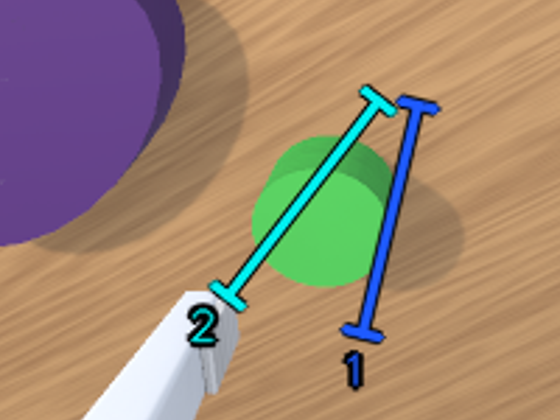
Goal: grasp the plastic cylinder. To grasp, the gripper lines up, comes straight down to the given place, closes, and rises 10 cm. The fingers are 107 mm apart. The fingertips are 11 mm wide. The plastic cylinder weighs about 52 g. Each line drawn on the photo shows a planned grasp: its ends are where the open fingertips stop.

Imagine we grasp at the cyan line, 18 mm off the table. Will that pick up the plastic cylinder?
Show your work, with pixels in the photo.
Open fingertips: (228, 296) and (378, 101)
Way in: clear.
The fingers overlap it by 9 mm from their tips.
Width at the pads: 49 mm
Once gripped, the pads press on it about 10° from head-on.
Weight: about 52 g
Center of mass: (327, 210), 11 mm horizontally from the middle of where it's gripped
The pads can hold that.
Answer: Yes
